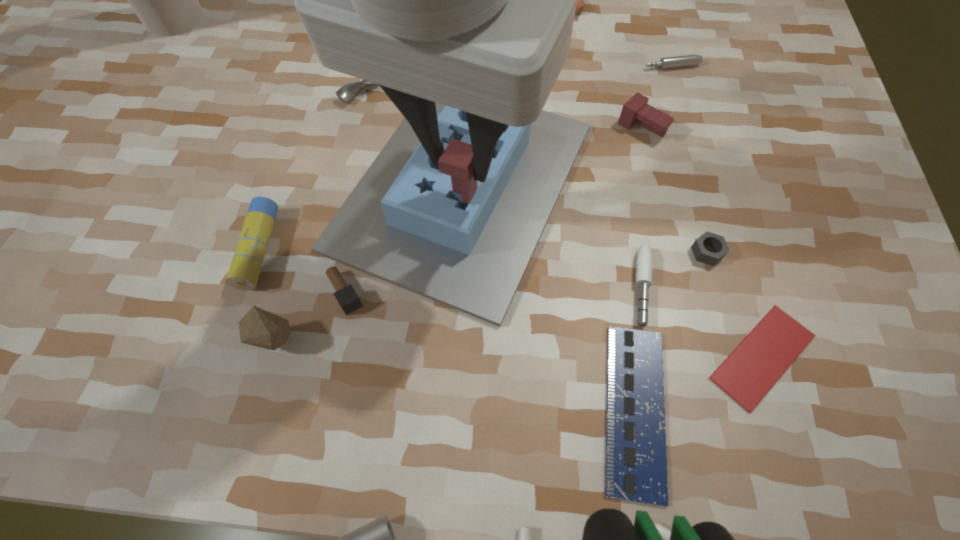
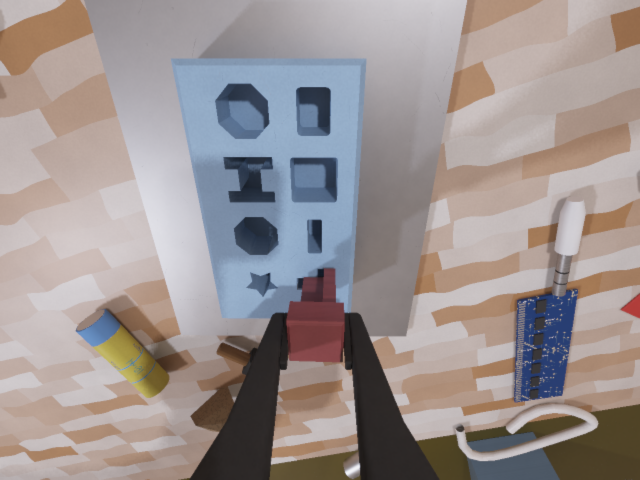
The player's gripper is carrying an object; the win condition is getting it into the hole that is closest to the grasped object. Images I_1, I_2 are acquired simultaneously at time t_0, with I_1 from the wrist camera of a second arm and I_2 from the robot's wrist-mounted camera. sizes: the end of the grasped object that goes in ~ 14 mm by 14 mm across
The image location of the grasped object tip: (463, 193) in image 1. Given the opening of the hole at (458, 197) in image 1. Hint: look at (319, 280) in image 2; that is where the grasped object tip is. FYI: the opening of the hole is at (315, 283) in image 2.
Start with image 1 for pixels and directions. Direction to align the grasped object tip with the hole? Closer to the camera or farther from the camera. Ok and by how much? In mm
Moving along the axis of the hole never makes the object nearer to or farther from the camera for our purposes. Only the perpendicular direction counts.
closer, 1.8 mm
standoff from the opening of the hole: 1.2 mm
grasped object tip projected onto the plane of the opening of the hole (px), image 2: (319, 278)
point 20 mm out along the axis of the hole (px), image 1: (457, 177)
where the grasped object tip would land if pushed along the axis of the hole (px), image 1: (463, 194)
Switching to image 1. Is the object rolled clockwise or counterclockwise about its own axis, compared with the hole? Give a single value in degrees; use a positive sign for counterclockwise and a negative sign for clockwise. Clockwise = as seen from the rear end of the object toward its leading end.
0
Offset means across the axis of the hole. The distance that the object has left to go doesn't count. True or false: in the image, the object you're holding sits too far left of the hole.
False
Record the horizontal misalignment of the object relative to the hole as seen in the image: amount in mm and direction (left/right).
3.2 mm right
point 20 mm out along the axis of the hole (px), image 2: (314, 314)
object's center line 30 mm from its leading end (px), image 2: (316, 328)
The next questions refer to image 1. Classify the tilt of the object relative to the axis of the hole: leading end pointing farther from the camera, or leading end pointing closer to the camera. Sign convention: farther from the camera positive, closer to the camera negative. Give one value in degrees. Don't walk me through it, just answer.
-1
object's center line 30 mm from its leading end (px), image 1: (460, 161)
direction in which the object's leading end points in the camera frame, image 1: [0.03, 0.50, 0.86]
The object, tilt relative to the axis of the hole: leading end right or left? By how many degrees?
right, 1°
